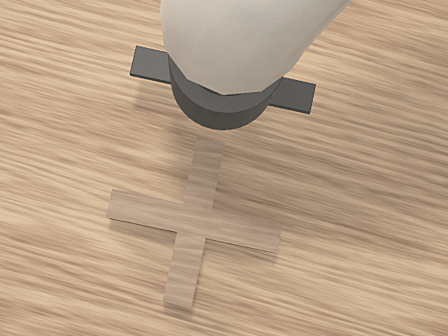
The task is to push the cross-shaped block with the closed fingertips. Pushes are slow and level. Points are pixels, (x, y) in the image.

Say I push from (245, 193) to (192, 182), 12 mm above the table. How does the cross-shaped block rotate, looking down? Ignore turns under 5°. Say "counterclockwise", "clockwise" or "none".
counterclockwise
